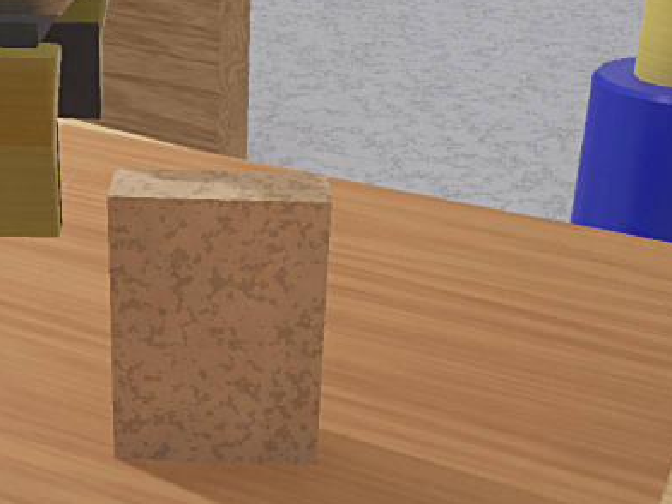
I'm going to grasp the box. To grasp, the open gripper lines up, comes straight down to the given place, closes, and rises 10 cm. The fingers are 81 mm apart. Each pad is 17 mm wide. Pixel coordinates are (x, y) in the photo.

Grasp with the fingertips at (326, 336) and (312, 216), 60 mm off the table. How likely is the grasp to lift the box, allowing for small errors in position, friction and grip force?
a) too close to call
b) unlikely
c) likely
c
